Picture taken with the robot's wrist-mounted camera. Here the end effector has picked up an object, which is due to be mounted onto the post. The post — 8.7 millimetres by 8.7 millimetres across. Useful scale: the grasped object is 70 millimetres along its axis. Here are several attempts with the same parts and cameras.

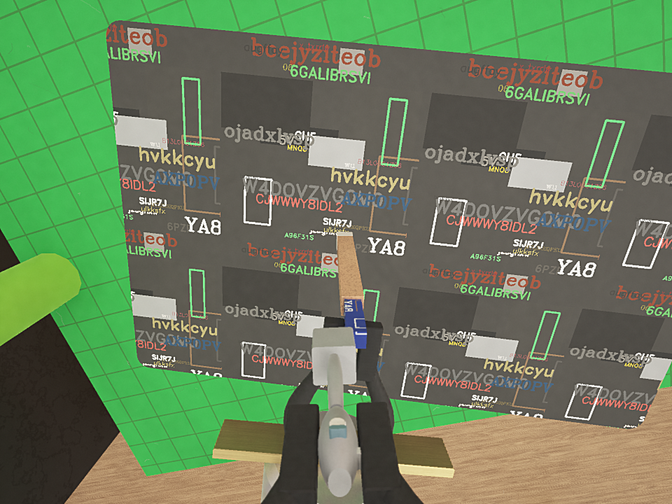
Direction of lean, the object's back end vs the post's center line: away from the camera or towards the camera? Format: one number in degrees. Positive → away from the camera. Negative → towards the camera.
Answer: -5

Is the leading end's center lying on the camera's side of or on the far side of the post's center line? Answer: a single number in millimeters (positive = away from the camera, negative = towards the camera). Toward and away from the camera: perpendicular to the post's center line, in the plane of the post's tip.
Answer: 1.1

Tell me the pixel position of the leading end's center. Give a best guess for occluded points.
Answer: (333, 345)

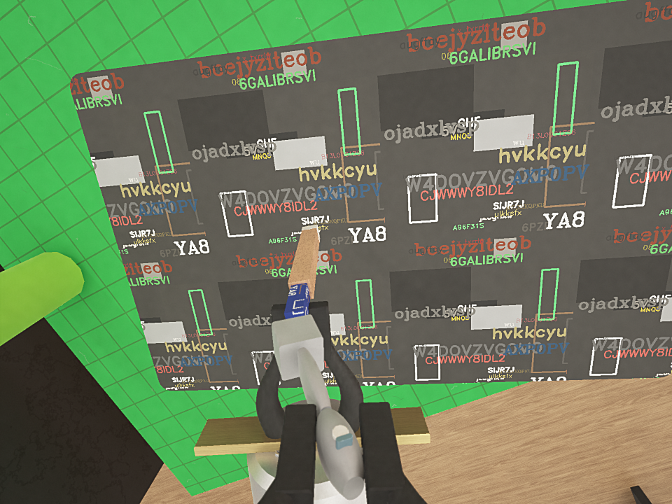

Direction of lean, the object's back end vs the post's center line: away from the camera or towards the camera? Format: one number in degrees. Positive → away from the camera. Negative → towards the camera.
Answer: 2

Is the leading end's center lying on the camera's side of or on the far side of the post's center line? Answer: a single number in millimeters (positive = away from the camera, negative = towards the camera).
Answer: 0.1

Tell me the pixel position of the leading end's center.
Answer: (292, 334)

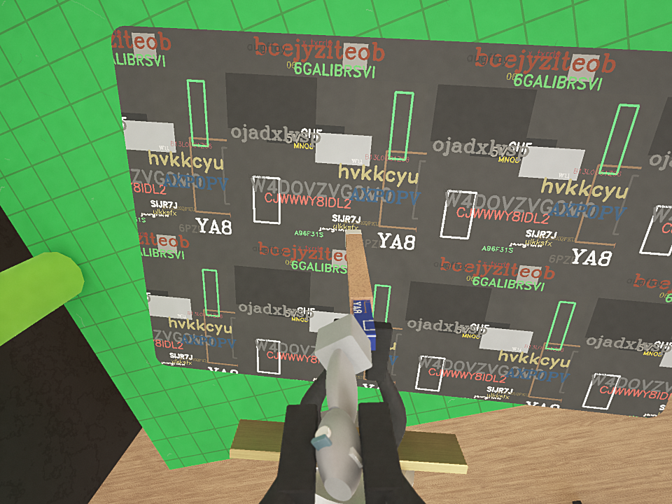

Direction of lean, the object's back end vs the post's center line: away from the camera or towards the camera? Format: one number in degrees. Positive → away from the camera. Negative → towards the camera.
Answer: 0

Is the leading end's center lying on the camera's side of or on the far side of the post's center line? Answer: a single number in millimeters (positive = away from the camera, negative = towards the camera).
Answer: -5.3

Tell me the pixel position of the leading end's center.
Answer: (344, 335)

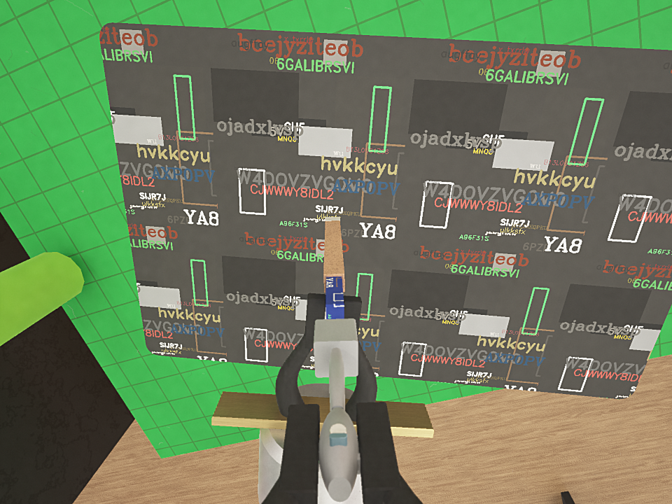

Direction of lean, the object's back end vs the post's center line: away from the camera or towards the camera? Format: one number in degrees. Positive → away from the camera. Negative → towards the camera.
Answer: 0

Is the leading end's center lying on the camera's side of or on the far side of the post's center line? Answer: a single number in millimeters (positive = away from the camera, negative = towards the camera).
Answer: 0.0

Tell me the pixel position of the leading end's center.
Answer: (335, 335)
